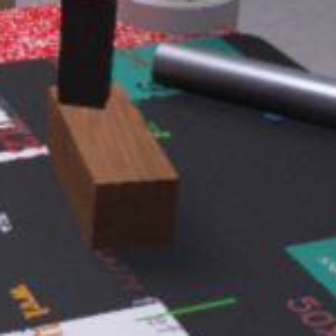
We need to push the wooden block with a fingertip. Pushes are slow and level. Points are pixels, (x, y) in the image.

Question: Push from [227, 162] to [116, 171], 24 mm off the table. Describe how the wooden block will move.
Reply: It slides, and turns clockwise by about 30° (seen from above).

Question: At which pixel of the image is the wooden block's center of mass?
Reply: [106, 161]
